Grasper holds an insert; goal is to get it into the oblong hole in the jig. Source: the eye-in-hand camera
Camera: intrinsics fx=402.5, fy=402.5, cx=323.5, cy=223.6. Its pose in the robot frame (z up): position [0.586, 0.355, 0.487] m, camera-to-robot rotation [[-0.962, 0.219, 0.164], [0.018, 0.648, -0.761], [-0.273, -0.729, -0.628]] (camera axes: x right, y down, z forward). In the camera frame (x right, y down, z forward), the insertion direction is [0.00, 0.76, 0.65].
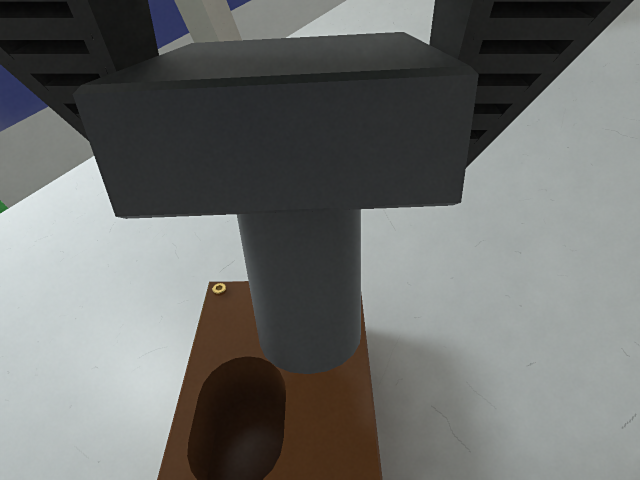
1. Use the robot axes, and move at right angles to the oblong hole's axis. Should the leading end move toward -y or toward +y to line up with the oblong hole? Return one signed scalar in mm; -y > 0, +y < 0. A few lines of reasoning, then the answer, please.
Move to the right ≈ -25.0 mm, along [-0.94, -0.21, -0.27]
Move away from the viewer ≈ -9.3 mm, along [0.20, -0.98, 0.06]
y: -25.0 × -0.21 + -9.3 × -0.98 = 14.4 mm
Final answer: -14.4
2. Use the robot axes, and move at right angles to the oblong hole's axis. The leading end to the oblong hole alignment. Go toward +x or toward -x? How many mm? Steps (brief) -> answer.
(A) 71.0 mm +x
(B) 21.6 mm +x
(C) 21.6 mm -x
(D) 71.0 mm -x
Move to the right ≈ -25.0 mm, along [-0.94, -0.21, -0.27]
Move away from the viewer ≈ -9.3 mm, along [0.20, -0.98, 0.06]
x: -25.0 × -0.94 + -9.3 × 0.2 = 21.6 mm
Final answer: B
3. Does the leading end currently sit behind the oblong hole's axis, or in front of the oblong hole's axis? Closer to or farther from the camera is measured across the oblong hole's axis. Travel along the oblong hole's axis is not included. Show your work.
Leading end at (311, 315), oblong hole at (239, 416)
Gap along the axis ≈ 30.4 mm
Pushed straight in, it lands at (313, 371)
Its miss has a component of 27.8 px away from the viewer
Scale that way ≈ 2.98 px/mm
Offset = 27.8 / 2.98 = 9.3 mm
Final answer: behind
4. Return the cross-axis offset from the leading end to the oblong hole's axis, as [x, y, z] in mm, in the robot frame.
[21.6, 14.4, 6.1]
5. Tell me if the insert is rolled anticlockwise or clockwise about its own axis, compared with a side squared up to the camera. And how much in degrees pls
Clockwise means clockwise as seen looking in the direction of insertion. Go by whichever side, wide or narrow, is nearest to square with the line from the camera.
clockwise, 5°
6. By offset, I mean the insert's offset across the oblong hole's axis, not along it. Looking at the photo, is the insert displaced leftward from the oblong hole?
No
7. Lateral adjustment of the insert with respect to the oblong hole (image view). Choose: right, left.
Left
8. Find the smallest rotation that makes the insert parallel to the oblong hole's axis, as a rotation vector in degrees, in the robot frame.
[-10, -3, -3]
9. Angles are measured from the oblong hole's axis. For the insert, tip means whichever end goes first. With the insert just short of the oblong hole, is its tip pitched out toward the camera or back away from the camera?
Out toward the camera
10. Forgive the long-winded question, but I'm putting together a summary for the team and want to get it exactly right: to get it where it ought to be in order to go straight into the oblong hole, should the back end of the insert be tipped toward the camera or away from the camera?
Toward
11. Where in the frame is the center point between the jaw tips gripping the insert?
(296, 173)
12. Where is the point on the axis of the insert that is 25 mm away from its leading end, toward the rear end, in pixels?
(304, 241)
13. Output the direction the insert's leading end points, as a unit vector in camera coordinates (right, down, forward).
[0.05, 0.87, 0.50]
